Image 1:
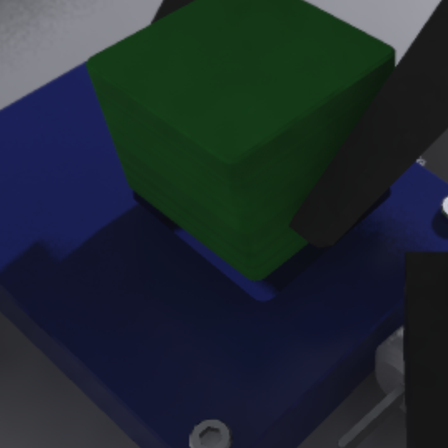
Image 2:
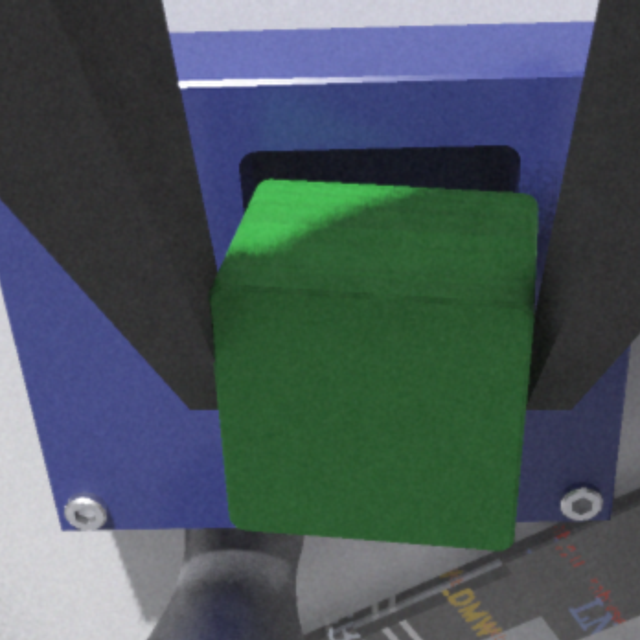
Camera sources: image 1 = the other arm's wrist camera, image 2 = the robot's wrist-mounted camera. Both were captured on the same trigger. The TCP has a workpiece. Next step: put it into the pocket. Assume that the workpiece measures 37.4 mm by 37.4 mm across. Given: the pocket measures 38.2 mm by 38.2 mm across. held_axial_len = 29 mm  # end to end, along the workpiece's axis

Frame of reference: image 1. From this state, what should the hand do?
Swing the workpiece's tail end 4 degrees right and 5 degrees to the near side, pivoting on its leading end. Move the workpiece 2.4 mm to the far side. Then slide it straight in.
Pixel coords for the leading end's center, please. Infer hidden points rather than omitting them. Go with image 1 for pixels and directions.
[262, 178]
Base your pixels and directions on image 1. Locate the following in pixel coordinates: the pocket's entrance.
[264, 192]
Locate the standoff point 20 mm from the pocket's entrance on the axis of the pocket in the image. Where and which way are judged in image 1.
[259, 121]
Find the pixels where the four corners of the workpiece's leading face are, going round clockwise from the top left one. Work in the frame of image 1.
[128, 184], [267, 94], [394, 173], [256, 283]
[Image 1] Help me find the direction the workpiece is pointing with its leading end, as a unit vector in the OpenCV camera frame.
[0.00, 0.63, 0.77]
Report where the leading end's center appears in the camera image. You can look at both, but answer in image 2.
[394, 307]
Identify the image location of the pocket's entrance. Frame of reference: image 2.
[382, 273]
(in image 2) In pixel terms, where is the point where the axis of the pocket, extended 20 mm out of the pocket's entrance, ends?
[383, 349]
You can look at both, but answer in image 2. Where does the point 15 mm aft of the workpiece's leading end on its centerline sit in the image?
[382, 367]
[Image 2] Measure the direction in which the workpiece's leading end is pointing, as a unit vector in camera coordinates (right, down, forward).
[0.12, -0.60, 0.79]
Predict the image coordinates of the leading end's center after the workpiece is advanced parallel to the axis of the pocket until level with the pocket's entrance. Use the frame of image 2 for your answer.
[394, 283]
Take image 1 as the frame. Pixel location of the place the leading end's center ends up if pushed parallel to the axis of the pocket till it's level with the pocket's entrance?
[263, 201]
